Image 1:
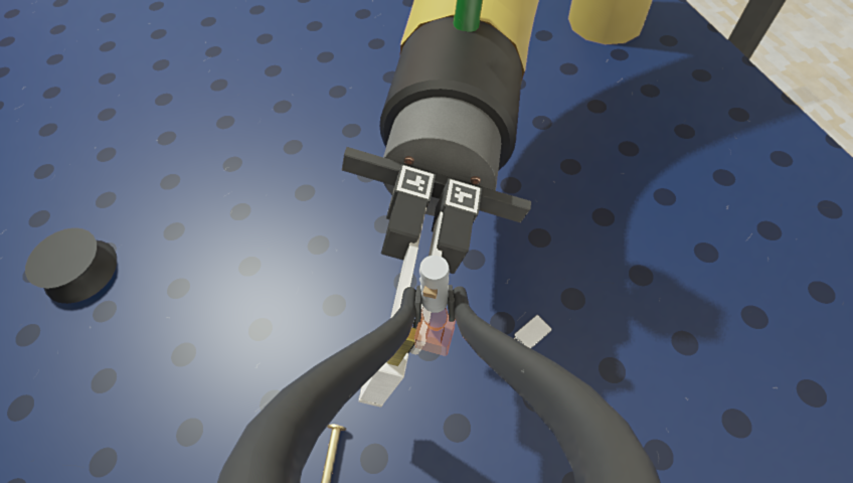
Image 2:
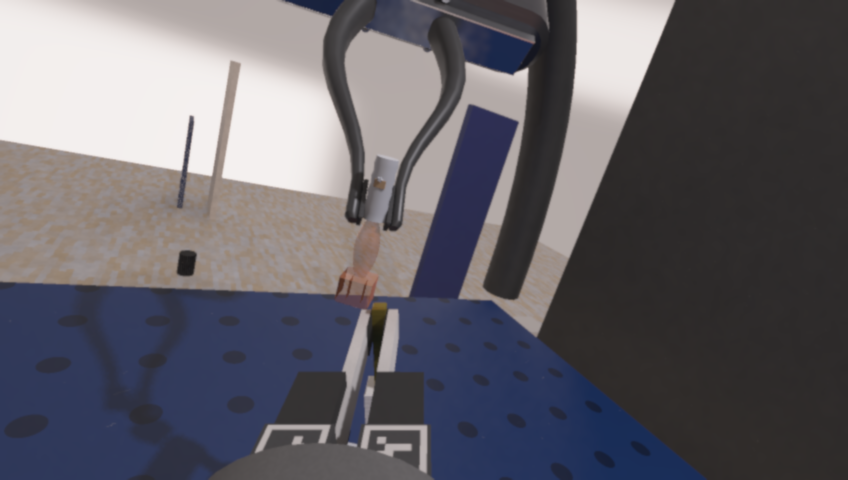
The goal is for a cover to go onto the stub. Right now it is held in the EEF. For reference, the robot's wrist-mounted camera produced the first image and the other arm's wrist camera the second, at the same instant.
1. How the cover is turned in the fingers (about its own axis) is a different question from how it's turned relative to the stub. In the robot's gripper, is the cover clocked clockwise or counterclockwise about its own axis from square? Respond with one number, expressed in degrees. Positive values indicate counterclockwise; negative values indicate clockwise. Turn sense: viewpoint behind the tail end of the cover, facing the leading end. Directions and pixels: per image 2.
-16
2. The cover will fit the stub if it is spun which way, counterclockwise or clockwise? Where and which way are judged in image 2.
counterclockwise
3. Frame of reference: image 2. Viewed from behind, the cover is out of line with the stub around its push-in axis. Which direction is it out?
Clockwise
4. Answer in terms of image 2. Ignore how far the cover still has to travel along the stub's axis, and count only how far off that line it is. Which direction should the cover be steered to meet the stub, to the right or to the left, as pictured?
It should be steered to the right.
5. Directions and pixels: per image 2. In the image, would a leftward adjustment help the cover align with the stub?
No
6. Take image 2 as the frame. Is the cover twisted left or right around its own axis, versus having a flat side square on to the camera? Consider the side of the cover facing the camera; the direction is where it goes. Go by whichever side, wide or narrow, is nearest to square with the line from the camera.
left
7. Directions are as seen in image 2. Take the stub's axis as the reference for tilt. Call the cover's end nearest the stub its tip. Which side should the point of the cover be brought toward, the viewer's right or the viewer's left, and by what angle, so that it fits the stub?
The viewer's right, 15°
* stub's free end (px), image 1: [409, 333]
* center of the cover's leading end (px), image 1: [435, 337]
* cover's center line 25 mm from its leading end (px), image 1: [434, 311]
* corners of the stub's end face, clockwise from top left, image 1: [405, 326], [416, 329], [414, 339], [403, 336]
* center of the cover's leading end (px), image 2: [354, 299]
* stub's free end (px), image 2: [379, 304]
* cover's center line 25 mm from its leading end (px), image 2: [368, 240]
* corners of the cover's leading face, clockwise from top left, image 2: [343, 288], [373, 297], [365, 310], [333, 301]
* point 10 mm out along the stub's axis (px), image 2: [378, 281]
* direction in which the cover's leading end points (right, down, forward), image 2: [-0.26, 0.93, 0.27]
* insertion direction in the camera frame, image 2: [-0.01, 0.96, 0.29]
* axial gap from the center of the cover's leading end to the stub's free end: 2.4 mm
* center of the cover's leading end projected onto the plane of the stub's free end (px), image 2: [354, 304]
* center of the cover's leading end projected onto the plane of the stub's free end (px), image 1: [433, 339]
